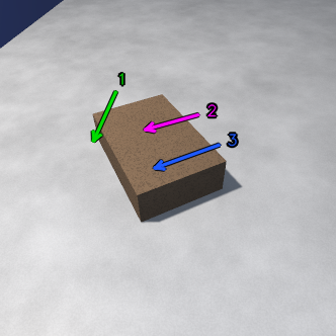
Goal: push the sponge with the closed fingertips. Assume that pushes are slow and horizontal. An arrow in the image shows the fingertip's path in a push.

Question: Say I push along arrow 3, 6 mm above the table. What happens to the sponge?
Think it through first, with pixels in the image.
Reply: The push goes from [218, 144] to [155, 167].
In the image, it goes mostly left.
The center of mass is at [153, 148]. Projected to the push's height, it's at [153, 155].
The push's line passes below the center of mass.
Pushing left, below the center of mass, turns it clockwise.
Answer: It slides, and turns clockwise by about 25° (seen from above).
